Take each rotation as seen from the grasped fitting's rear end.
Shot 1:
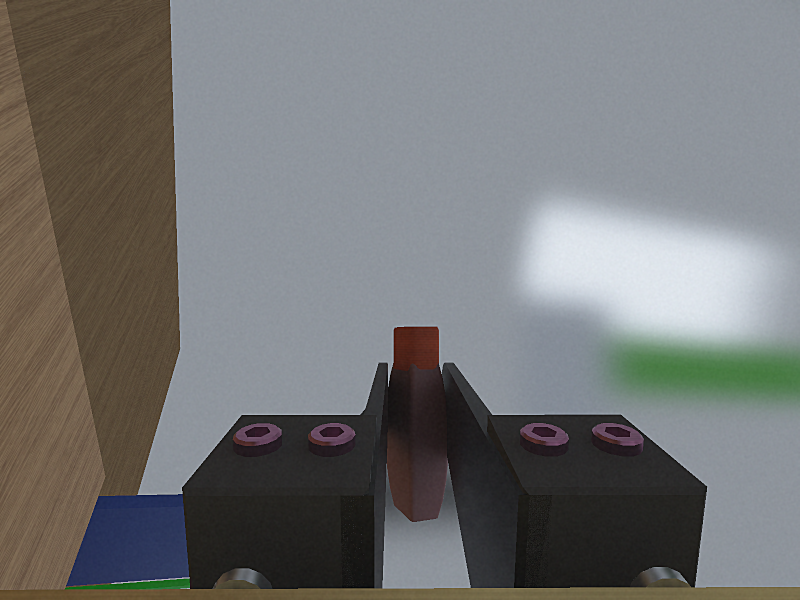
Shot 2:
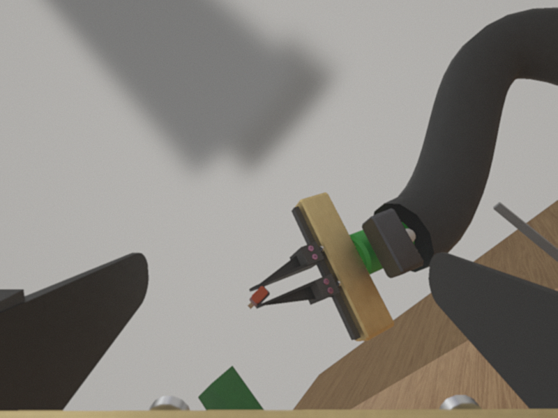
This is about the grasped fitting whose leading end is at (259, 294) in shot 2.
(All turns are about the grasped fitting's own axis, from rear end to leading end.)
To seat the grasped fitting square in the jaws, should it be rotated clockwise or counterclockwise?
counterclockwise

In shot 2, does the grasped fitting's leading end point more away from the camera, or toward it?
toward

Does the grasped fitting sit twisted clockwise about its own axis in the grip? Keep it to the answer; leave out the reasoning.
yes
